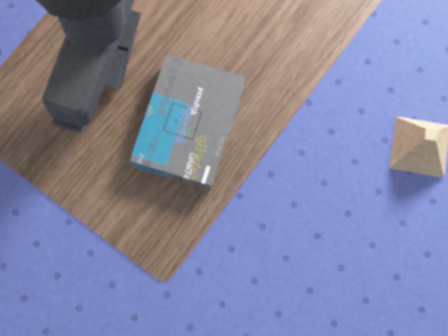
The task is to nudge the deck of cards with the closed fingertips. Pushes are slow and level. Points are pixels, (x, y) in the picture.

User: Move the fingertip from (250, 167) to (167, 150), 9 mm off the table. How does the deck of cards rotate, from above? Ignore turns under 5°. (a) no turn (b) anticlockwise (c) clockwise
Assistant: c
